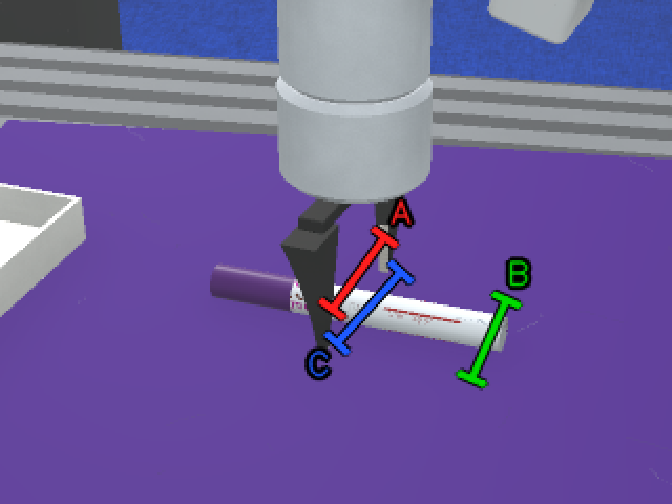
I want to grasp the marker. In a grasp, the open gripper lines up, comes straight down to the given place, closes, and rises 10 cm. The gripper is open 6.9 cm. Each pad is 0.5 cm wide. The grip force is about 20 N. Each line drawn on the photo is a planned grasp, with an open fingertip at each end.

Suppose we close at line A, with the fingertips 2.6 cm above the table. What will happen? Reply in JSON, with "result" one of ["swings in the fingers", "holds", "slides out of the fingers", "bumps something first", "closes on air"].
{"result": "closes on air"}
